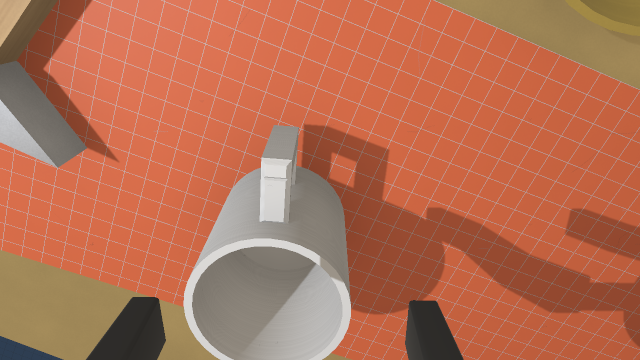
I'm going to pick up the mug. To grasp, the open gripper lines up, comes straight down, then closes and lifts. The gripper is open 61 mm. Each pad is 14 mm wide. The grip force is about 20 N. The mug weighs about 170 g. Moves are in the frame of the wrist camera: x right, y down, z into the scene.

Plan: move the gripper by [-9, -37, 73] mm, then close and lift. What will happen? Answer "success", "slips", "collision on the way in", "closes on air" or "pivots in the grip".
success

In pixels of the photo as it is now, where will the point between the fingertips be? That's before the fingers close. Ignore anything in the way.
[277, 175]
